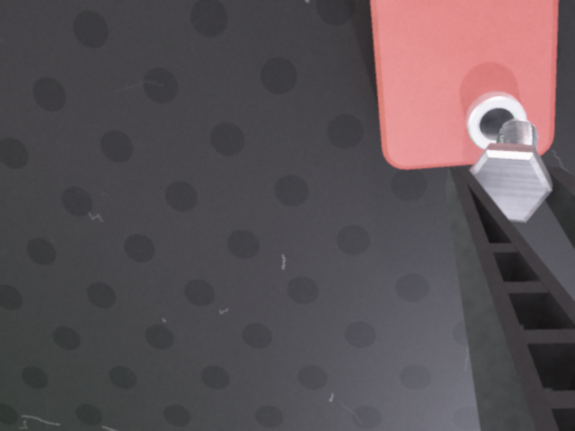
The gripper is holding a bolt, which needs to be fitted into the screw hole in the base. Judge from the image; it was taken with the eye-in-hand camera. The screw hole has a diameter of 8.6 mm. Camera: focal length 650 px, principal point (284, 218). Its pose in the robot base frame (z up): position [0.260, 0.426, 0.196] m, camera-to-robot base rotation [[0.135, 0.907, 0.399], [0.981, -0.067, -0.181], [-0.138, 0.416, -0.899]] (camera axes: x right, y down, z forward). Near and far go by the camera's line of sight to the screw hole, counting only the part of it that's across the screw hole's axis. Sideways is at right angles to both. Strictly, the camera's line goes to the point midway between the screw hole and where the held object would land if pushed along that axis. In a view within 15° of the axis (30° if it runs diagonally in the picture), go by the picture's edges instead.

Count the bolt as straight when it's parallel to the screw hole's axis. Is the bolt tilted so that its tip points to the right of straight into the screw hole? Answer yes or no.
yes
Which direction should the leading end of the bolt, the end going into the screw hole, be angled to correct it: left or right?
left
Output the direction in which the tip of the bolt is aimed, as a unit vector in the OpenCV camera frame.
[0.37, -0.40, 0.84]
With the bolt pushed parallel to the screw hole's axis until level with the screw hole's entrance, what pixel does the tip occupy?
(498, 104)
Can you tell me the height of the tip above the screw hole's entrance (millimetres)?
26 mm
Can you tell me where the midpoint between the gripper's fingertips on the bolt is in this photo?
(502, 177)
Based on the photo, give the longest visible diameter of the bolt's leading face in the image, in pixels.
39 px
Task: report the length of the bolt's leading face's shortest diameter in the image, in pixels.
35 px
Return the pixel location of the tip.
(518, 136)
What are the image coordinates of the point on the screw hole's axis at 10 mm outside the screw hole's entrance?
(504, 137)
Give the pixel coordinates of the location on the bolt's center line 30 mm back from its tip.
(506, 188)
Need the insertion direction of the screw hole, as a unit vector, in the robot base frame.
[0.00, 0.00, -1.00]
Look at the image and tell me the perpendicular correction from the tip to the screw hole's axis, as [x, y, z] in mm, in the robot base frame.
[5.3, -0.2, 0.0]
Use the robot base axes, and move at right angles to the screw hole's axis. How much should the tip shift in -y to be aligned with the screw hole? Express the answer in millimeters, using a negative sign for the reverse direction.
0
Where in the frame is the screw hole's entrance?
(497, 125)
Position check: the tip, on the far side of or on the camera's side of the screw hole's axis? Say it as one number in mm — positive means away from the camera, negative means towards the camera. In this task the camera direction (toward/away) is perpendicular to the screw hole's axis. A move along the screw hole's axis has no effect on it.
-5
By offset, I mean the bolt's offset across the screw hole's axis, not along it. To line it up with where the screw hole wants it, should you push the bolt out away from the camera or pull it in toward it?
Push out
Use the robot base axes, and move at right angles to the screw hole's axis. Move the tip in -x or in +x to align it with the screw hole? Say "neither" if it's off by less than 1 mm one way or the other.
+x
